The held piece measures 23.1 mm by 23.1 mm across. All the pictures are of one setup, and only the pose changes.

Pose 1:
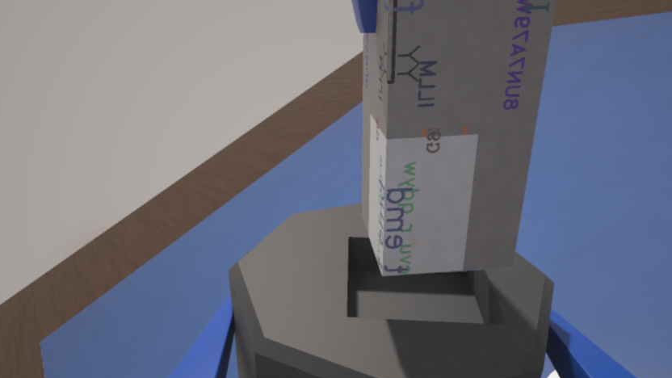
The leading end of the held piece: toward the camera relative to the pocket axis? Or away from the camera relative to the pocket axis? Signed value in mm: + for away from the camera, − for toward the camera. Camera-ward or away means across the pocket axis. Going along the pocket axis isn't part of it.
-3.1
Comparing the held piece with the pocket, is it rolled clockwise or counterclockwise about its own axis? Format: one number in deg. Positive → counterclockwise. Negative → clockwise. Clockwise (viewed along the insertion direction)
8.0
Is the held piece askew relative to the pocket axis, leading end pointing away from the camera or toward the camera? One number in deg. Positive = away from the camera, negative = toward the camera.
-0.6
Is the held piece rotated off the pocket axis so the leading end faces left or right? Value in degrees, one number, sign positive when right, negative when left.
2.2
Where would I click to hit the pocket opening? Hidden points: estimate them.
(417, 274)
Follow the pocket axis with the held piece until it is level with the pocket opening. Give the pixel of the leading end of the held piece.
(424, 284)
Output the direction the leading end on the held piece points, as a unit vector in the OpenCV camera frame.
[0.04, 0.90, 0.44]

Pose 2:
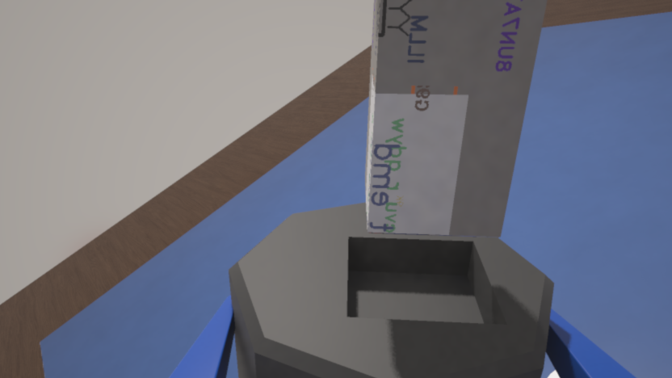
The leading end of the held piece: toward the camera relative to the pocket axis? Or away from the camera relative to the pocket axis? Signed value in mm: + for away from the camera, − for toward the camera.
0.0
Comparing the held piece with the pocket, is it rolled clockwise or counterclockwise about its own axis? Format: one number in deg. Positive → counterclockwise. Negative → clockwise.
0.0
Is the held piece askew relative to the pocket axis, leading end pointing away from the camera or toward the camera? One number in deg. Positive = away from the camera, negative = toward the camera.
0.0
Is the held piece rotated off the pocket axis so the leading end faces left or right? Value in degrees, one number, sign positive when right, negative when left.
0.0
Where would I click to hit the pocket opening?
(417, 274)
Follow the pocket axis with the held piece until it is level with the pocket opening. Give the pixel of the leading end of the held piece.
(417, 274)
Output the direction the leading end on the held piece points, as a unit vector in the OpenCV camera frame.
[0.00, 0.89, 0.46]

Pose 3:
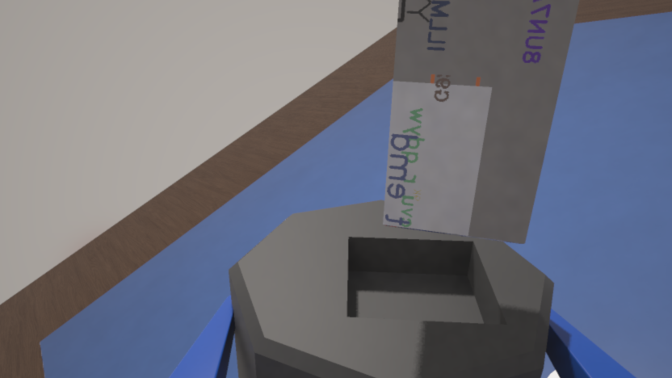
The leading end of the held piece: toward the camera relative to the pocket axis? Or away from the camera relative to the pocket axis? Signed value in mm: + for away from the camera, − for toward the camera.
-2.5
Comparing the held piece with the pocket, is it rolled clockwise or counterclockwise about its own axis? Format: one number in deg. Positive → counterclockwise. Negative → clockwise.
-11.6
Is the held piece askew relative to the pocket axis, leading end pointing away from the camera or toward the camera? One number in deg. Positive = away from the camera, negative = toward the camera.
0.0
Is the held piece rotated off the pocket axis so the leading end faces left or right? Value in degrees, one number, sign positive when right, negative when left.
0.0
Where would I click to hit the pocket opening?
(417, 274)
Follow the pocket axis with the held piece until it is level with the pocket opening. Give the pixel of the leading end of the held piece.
(442, 285)
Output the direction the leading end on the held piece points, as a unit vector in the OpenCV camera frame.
[0.00, 0.89, 0.46]

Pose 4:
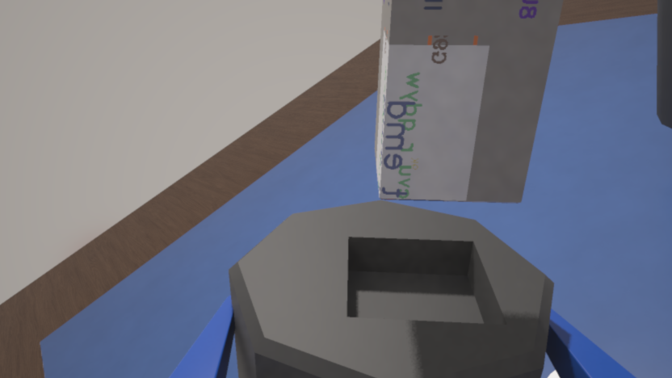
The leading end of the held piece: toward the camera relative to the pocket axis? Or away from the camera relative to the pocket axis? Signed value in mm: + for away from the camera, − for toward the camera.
-1.4
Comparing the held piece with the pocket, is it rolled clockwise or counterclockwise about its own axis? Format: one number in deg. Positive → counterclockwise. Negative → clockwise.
0.0
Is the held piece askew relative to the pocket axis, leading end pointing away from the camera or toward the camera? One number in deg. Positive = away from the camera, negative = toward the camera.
0.3
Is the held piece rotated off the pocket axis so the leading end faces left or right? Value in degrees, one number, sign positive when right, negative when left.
0.2
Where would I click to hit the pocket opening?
(417, 274)
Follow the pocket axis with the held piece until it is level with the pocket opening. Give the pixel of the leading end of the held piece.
(425, 279)
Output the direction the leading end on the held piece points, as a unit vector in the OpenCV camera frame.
[0.01, 0.89, 0.46]

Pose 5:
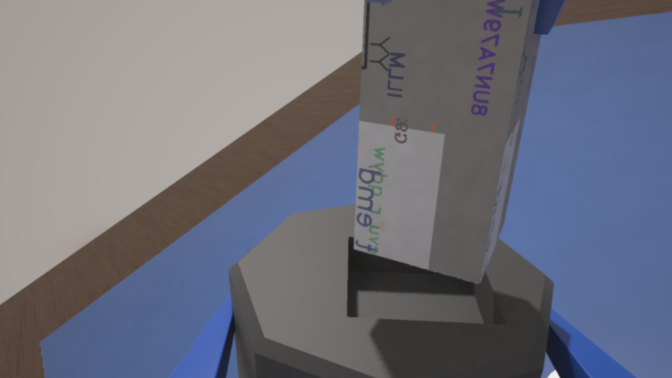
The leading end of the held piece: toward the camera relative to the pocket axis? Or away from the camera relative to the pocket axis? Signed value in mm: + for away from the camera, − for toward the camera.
-2.7
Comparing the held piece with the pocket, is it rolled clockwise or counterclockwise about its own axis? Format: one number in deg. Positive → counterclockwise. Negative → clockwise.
-24.0
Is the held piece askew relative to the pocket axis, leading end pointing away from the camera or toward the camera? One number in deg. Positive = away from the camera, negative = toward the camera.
0.0
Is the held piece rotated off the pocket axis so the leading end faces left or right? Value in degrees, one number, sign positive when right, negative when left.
0.0
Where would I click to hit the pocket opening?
(417, 274)
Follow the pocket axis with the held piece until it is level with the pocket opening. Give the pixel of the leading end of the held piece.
(426, 283)
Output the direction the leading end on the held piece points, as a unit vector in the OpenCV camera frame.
[0.00, 0.89, 0.46]

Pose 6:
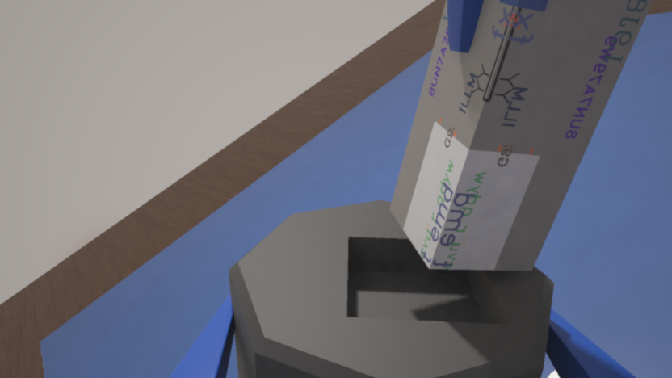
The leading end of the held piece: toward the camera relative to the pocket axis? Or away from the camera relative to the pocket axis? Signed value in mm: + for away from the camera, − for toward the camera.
8.7
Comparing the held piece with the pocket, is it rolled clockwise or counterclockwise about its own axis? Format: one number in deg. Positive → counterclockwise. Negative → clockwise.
15.9
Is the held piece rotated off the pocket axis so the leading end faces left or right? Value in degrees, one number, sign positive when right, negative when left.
-9.4
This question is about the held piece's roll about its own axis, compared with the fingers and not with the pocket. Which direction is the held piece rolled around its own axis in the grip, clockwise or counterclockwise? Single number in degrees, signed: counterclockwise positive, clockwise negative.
0.0
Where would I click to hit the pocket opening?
(417, 274)
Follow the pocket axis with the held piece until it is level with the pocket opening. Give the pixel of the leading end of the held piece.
(452, 258)
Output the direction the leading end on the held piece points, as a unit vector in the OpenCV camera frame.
[-0.16, 0.87, 0.46]

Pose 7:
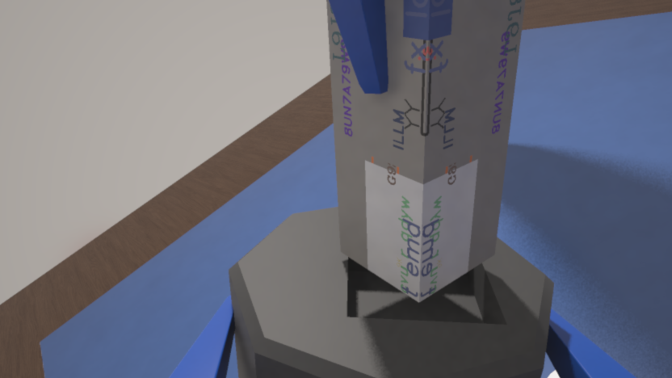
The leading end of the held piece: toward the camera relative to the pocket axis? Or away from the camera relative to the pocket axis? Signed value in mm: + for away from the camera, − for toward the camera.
4.2
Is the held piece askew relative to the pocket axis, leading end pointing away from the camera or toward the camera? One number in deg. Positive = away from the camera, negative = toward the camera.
2.4
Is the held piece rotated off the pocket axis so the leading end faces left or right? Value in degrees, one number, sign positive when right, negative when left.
3.6
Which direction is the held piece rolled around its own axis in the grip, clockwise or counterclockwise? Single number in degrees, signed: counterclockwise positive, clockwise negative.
-5.4
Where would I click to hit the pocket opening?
(417, 274)
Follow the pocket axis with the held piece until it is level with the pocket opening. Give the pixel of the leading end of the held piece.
(414, 263)
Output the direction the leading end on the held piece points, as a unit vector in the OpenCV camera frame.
[0.07, 0.88, 0.48]

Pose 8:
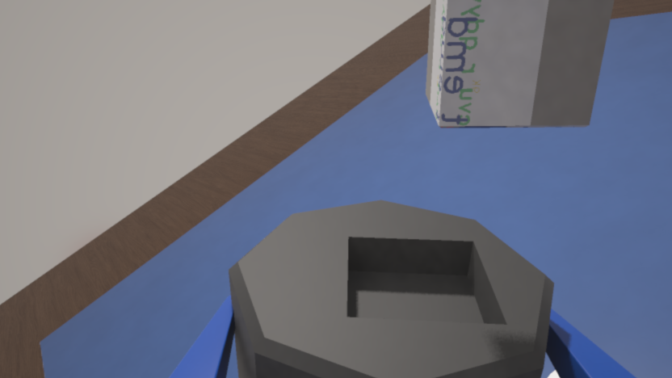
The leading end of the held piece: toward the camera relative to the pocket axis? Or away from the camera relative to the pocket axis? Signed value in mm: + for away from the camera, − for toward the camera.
4.2
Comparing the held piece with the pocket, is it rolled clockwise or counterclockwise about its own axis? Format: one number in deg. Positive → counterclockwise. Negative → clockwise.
-2.0
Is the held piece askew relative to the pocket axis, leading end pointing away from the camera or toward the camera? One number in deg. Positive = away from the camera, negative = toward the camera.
-1.3
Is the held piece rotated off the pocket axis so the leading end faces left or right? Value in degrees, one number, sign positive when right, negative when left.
2.7
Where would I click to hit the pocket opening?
(417, 274)
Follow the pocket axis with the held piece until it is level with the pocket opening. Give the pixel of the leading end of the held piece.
(469, 272)
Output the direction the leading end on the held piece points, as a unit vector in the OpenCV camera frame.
[0.04, 0.91, 0.42]
